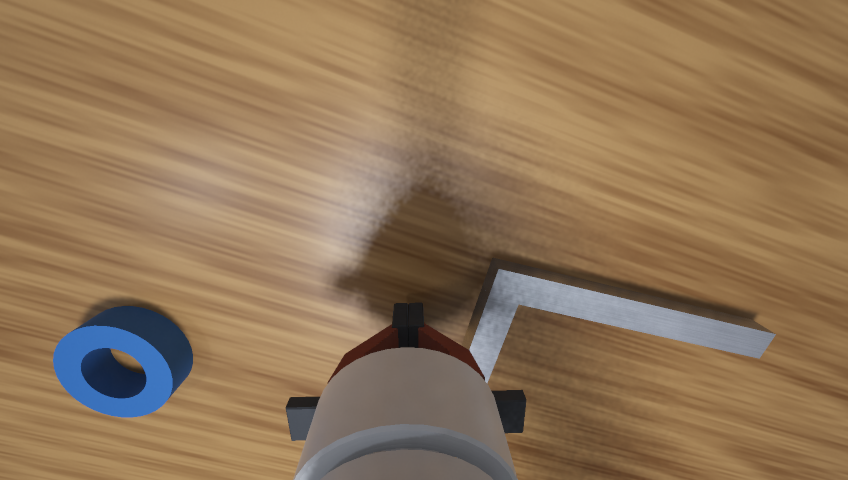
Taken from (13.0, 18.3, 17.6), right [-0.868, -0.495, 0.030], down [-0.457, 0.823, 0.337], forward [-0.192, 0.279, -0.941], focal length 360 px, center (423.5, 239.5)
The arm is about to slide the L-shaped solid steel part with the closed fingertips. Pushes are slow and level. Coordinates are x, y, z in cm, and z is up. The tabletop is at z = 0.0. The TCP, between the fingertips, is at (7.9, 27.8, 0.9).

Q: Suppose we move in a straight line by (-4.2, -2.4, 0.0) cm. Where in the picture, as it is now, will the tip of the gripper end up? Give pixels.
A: (498, 322)

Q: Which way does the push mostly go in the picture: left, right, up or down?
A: right

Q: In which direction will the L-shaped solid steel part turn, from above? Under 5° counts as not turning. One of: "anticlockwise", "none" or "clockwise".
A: none

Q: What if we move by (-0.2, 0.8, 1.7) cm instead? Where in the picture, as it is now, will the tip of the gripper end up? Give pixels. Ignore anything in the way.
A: (404, 355)

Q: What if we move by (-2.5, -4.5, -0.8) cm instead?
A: (490, 271)
